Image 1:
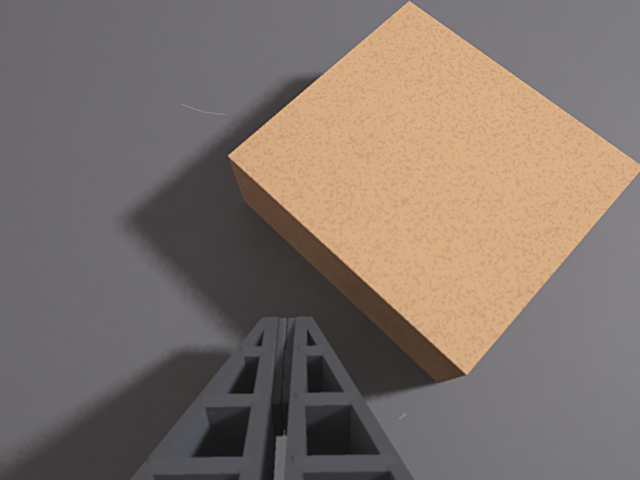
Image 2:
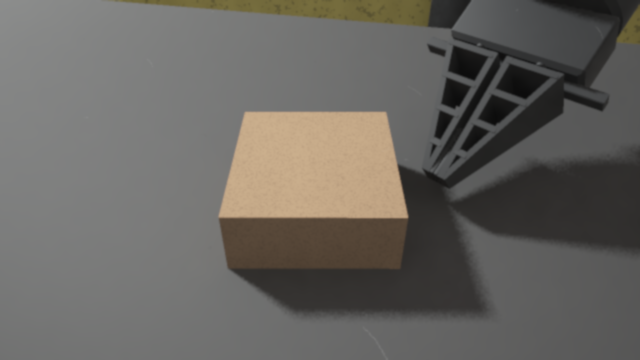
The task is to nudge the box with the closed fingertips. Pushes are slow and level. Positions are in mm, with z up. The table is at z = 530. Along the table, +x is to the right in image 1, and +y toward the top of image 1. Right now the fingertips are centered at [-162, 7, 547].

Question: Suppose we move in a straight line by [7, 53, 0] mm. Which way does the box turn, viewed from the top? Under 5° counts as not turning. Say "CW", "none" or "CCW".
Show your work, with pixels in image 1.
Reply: The push goes from [288, 334] to [313, 172].
In image 1, it goes mostly up.
The center of mass is at [423, 186].
The push's line passes left of the center of mass.
Pushing up, left of the center of mass, turns it clockwise.
Answer: CW

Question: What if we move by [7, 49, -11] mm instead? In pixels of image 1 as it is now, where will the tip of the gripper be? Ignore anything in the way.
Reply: [314, 197]

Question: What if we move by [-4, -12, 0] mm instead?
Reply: [273, 376]

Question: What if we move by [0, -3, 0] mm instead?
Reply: [288, 344]

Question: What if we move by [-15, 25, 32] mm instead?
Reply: [221, 213]
